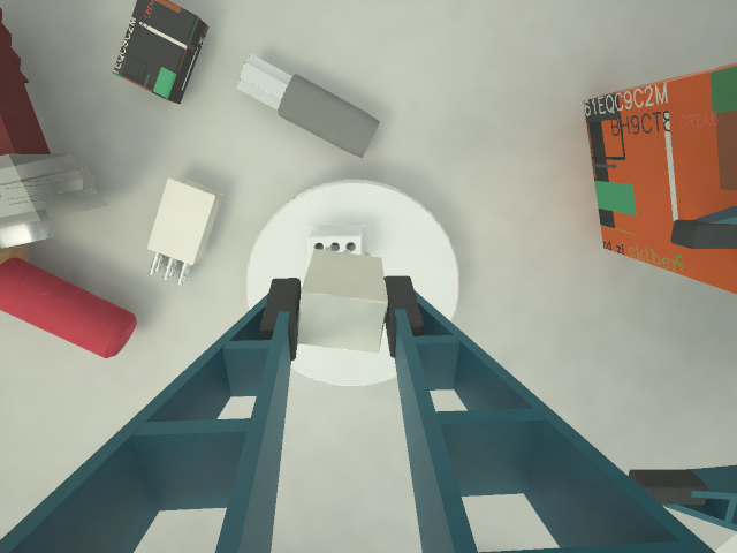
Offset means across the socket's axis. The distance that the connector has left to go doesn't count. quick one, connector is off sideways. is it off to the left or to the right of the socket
to the right

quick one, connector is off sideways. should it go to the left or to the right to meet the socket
to the left

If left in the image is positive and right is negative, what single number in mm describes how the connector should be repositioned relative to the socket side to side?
+3 mm

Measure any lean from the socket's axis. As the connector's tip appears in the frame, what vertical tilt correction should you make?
Tip tilted down

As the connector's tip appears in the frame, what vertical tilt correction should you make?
Tip tilted down

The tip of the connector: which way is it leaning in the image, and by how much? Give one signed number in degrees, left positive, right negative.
-2°

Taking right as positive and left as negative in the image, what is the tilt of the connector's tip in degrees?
2°

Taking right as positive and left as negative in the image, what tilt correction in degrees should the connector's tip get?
-2°

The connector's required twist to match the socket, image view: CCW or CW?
CCW

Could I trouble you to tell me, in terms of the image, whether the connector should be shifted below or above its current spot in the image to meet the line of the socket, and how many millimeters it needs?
Below, 4 mm

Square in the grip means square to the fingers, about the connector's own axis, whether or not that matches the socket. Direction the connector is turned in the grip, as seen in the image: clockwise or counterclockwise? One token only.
clockwise

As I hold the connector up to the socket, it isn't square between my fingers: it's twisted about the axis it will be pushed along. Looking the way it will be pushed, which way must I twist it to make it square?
Counterclockwise
